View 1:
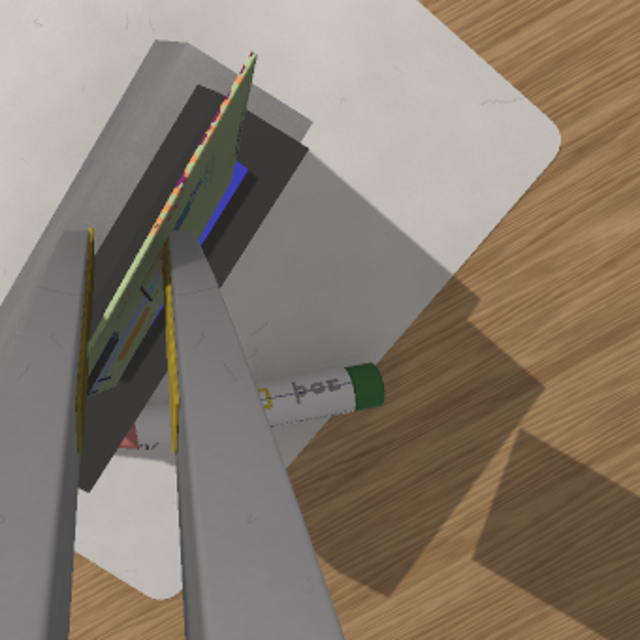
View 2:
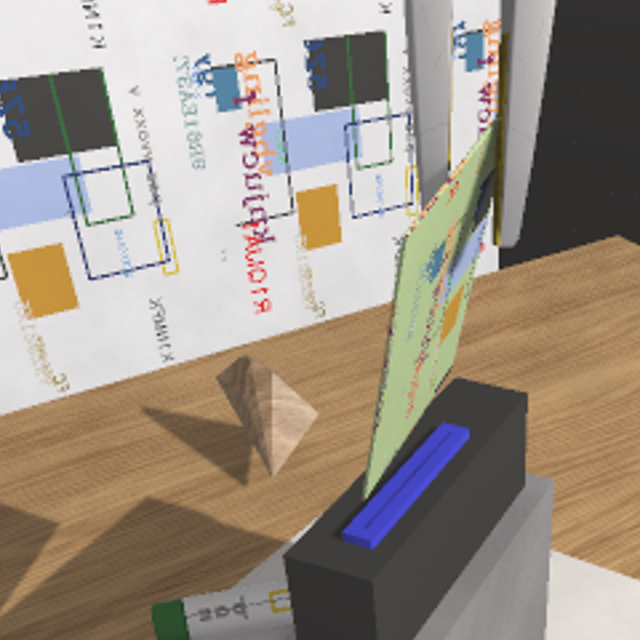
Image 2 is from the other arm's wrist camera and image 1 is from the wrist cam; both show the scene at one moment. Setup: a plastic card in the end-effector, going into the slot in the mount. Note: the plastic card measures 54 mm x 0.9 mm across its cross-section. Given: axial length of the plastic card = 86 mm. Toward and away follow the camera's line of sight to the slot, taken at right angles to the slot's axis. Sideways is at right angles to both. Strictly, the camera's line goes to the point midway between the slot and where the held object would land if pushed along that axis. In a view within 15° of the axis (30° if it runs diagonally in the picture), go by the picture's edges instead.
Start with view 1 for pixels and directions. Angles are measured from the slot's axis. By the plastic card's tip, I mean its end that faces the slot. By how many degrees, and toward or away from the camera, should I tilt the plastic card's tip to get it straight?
22 degrees, toward the camera.

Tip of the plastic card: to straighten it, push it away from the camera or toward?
Toward
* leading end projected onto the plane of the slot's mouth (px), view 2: [411, 478]

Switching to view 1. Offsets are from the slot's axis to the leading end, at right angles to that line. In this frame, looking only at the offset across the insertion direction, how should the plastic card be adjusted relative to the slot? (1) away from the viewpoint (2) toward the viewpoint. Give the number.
1

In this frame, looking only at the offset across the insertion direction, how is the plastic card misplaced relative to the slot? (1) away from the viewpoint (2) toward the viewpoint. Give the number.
2
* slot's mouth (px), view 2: [410, 476]

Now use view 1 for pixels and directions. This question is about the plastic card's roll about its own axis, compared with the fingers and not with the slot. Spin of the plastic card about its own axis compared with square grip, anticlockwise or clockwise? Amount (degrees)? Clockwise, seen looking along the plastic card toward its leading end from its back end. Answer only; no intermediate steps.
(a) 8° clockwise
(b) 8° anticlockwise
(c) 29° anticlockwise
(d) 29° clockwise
d

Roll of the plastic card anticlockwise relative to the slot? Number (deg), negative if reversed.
+2
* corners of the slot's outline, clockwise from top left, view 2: [447, 432], [451, 433], [368, 527], [363, 525]
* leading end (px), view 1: [172, 281]
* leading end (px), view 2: [408, 431]
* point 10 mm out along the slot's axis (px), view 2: [408, 446]
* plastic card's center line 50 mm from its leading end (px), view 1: [165, 258]
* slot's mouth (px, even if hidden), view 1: [166, 268]
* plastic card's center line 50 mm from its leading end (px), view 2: [436, 294]
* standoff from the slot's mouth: 15.3 mm
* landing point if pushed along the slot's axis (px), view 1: [165, 264]
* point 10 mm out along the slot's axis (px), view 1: [170, 279]
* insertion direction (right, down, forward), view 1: [-0.08, -0.28, 0.96]

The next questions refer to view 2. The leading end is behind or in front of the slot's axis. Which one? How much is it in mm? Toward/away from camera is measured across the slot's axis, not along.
in front, 0.8 mm
